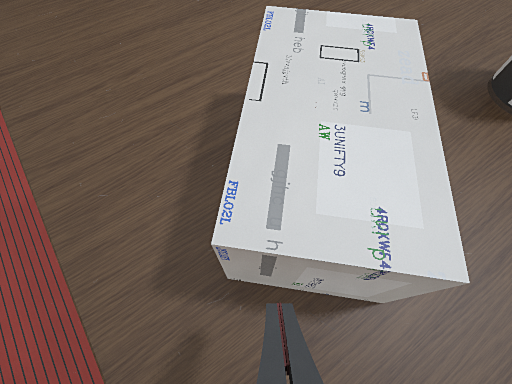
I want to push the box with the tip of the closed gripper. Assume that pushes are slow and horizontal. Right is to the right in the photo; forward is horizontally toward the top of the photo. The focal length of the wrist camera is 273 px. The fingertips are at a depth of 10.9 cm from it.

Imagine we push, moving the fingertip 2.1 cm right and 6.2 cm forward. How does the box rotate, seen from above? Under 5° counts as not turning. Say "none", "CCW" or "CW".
none
